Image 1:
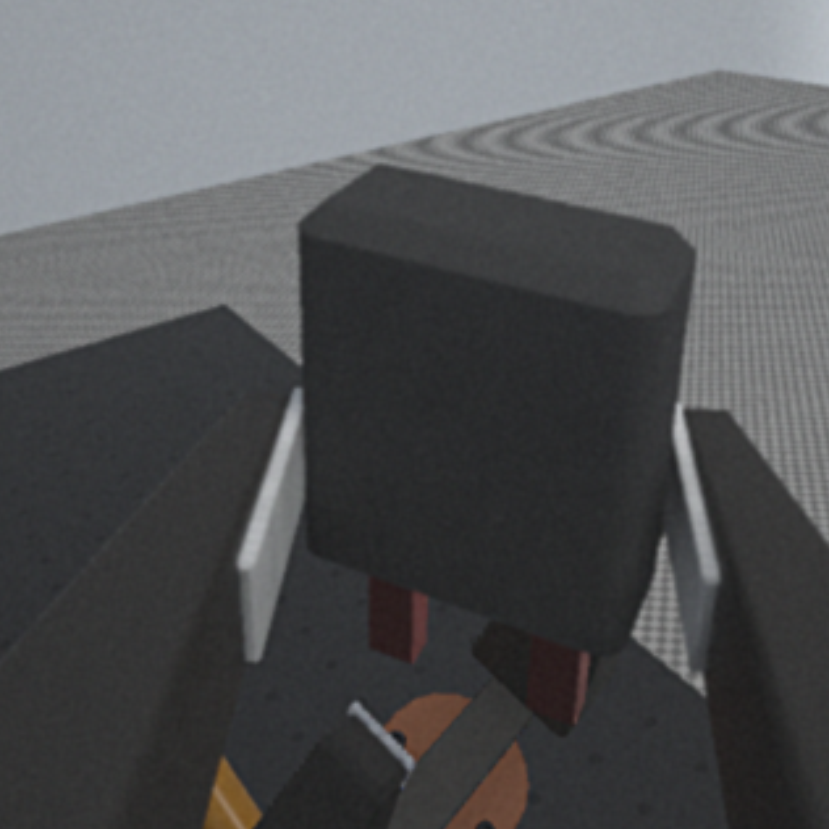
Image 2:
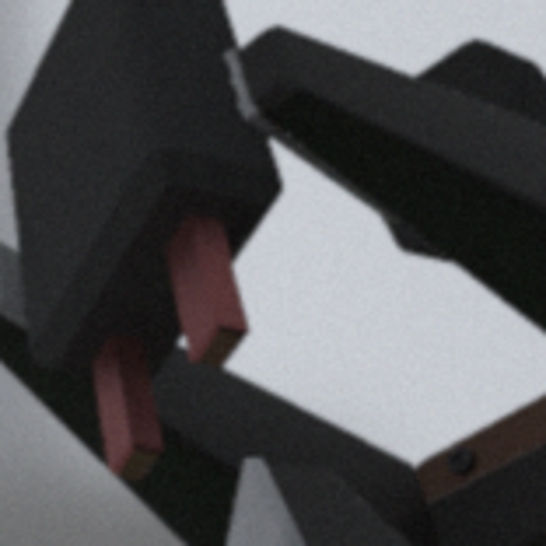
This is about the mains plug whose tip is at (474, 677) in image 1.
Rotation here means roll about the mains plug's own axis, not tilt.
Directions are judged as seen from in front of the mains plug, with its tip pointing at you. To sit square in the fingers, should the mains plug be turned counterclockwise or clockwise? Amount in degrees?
22° clockwise
